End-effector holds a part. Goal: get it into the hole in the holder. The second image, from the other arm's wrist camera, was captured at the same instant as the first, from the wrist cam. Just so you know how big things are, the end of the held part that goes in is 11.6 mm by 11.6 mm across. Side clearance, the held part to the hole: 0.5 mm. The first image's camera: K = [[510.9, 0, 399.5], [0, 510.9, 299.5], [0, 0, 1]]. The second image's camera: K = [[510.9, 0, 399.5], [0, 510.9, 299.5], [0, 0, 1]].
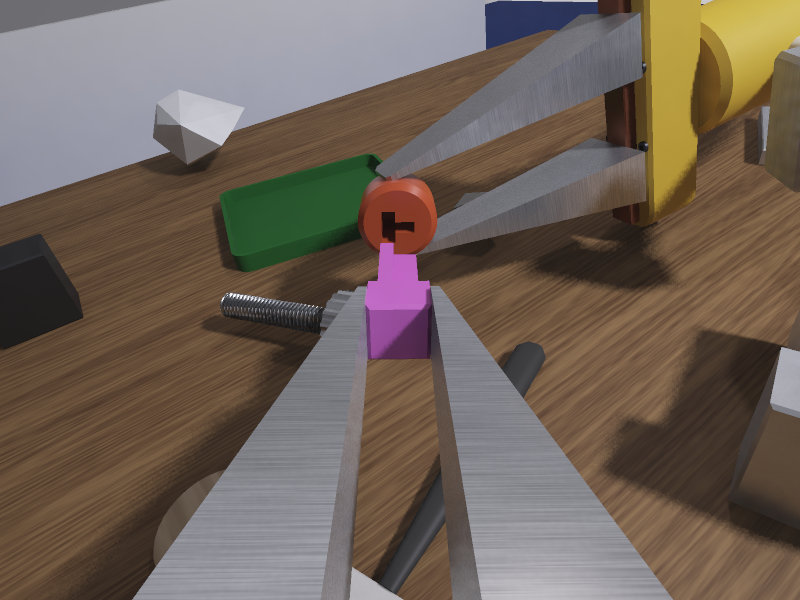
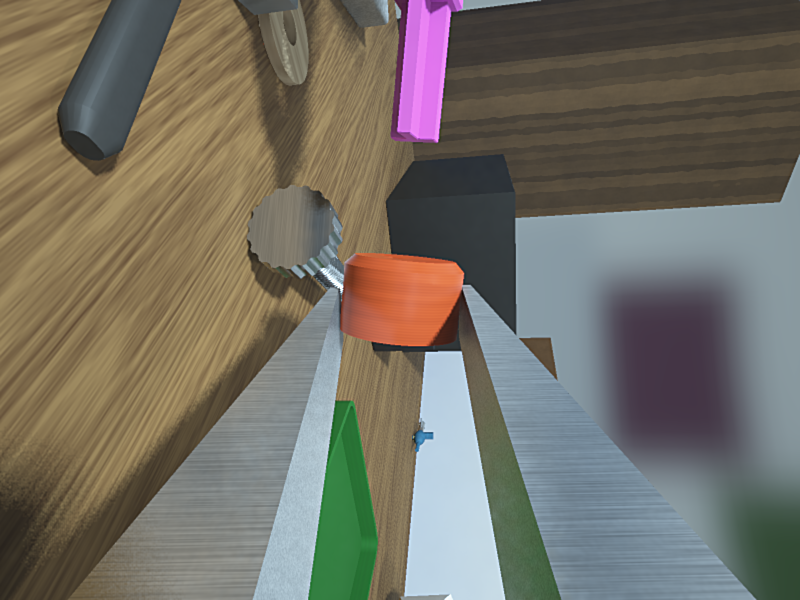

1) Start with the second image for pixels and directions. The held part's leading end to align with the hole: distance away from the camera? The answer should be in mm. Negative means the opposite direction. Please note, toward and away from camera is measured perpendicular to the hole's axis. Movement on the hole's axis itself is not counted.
0
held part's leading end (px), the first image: [398, 258]
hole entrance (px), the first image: [398, 227]
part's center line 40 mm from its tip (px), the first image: [398, 319]
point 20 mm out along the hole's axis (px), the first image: [398, 247]
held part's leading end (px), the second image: [410, 137]
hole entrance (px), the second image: [399, 257]
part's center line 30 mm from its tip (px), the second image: [421, 10]
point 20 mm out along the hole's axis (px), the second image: [406, 178]
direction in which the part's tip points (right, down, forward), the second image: [-0.09, 0.99, 0.14]
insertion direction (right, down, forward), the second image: [-0.09, 0.99, 0.14]
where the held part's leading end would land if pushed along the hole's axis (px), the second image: [399, 257]
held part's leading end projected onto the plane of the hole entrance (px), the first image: [398, 227]
